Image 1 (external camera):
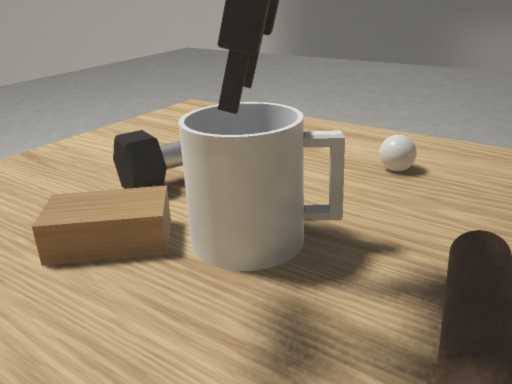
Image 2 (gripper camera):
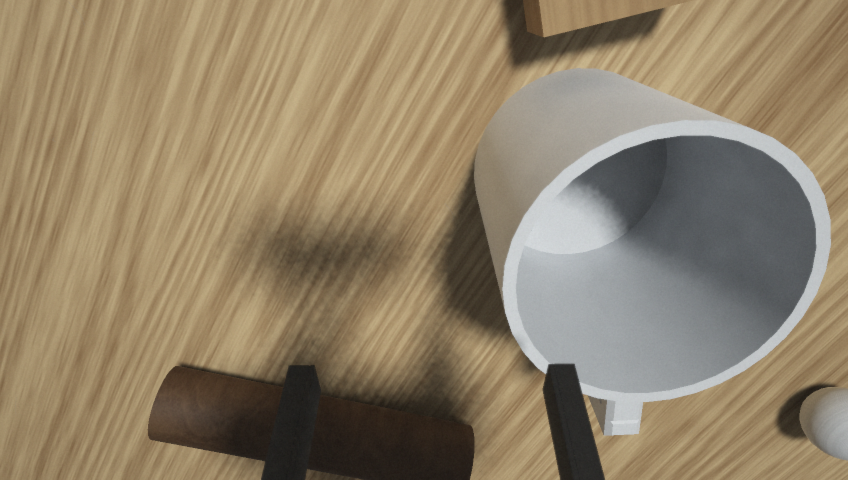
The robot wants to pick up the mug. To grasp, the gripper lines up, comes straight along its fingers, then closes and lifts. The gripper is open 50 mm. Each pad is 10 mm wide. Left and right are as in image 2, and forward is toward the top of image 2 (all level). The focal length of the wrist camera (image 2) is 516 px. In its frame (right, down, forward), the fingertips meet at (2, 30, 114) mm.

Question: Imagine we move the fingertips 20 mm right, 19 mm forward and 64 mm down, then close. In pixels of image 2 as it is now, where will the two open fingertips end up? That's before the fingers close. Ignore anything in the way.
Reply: (414, 195) and (572, 193)

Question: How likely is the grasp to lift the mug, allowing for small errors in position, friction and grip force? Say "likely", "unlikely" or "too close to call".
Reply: likely

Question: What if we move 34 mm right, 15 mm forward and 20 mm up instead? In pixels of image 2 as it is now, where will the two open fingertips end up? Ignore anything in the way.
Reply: (482, 386) and (771, 385)

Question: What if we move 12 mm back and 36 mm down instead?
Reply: (345, 327) and (515, 326)

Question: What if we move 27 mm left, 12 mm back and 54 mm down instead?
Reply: (271, 297) and (424, 296)

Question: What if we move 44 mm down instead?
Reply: (346, 279) and (514, 277)
